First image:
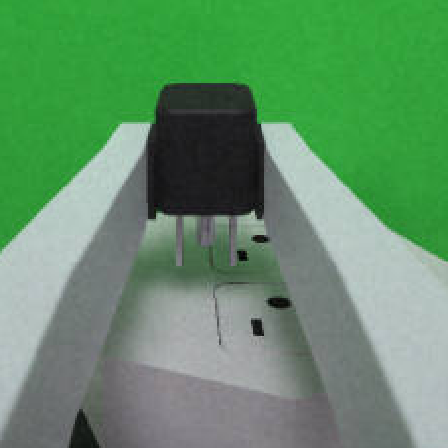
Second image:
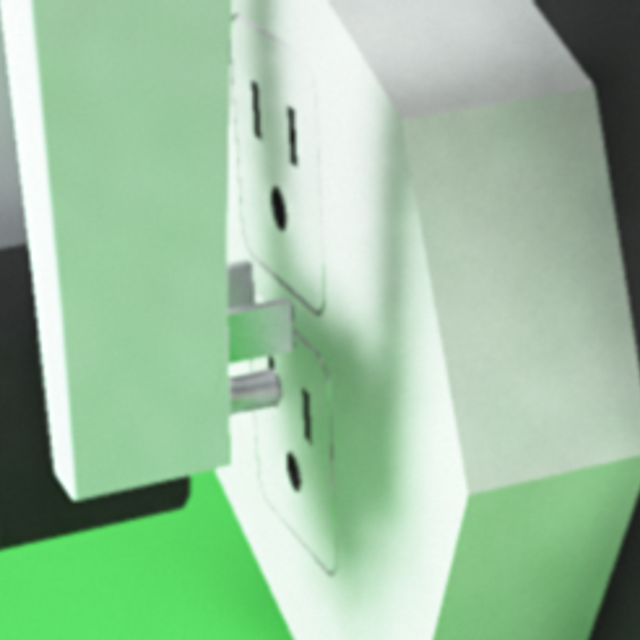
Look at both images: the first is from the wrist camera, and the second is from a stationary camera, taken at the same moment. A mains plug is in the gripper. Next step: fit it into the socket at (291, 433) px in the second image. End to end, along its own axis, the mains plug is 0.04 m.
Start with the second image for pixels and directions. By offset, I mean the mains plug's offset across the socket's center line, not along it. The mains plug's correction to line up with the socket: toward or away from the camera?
Away

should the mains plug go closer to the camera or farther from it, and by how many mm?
farther from the camera, 24.4 mm

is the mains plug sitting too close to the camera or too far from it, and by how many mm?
too close to the camera, 24.4 mm

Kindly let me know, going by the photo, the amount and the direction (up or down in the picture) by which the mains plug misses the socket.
Up, 11.7 mm

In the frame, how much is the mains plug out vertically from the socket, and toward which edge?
11.7 mm, toward the top edge
